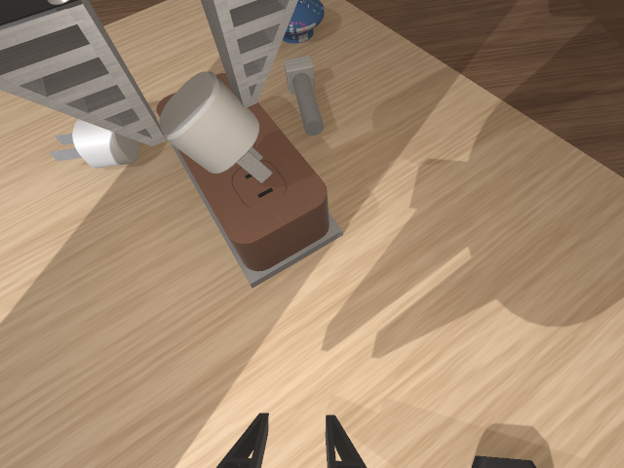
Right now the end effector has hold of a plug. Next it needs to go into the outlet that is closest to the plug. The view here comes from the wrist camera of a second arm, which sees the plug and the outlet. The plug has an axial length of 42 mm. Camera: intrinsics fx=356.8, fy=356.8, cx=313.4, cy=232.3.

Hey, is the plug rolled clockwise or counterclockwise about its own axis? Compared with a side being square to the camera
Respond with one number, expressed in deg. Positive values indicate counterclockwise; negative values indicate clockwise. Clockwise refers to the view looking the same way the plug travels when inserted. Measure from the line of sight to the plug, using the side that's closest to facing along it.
-11
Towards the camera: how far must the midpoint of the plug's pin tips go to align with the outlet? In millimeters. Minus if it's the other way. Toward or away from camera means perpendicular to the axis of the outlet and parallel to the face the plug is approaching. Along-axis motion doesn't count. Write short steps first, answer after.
Lower end at (262,169), outlet at (258,183)
Gap along the axis ≈ 7.0 mm
Pushed straight in, it lands at (265,179)
Its miss has a component of 1.2 px farther from the camera
Scale that way ≈ 1.75 px/mm
Offset = 1.2 / 1.75 = 0.7 mm
=> +0.7
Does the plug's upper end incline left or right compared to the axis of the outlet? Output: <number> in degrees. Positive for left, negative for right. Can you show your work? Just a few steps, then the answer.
Lower end at (262,169)
30 mm back along its center line: (211,124)
If it were straight, that would be at (245,114)
The difference has a component of 36.3 px left
At about 2.8 px/mm, that's 36.3 / 2.8 = 13.0 mm
Its upper end leans asin(13.0 / 30) = 26° that way, so its lower end points right
=> +26
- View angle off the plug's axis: 54 degrees
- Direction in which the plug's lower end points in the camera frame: [0.52, 0.41, 0.75]
